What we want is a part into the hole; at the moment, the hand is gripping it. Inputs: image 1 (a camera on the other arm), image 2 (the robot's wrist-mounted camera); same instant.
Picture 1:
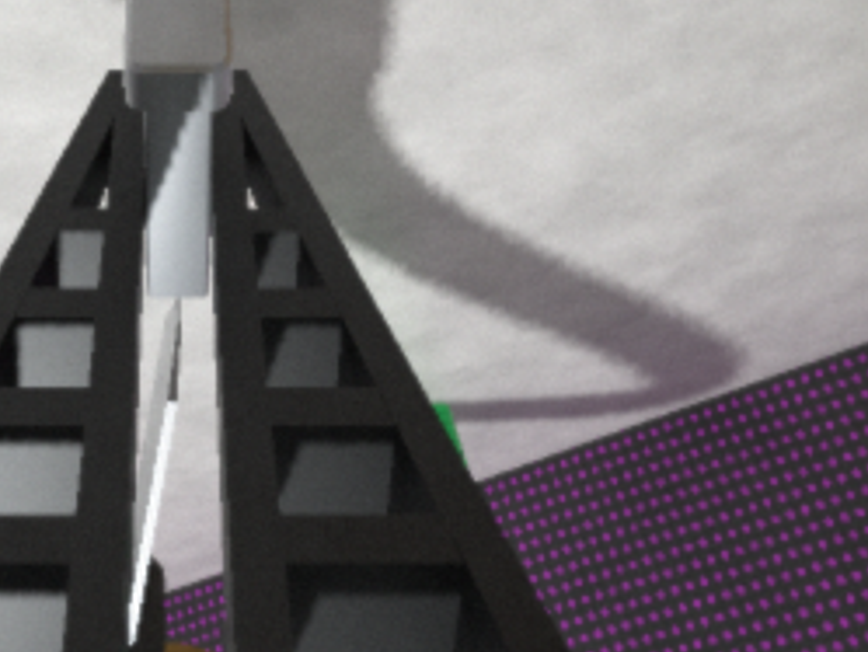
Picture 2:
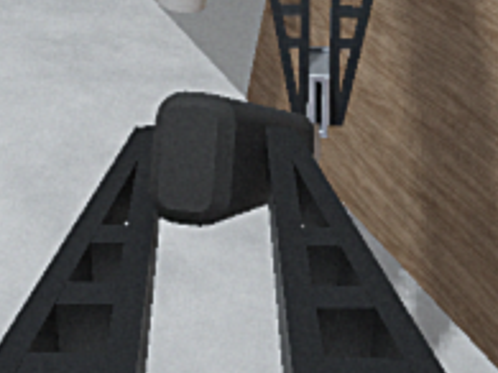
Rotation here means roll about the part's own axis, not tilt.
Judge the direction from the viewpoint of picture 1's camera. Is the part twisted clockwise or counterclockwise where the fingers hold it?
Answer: counterclockwise
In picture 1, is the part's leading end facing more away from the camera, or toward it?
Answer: toward
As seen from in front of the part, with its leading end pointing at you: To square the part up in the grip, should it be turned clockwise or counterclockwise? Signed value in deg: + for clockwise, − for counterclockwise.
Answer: 4
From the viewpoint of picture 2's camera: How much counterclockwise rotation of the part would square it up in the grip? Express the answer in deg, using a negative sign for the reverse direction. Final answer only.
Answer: 4
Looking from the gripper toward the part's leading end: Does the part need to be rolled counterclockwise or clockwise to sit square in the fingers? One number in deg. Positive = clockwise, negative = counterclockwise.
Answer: -4
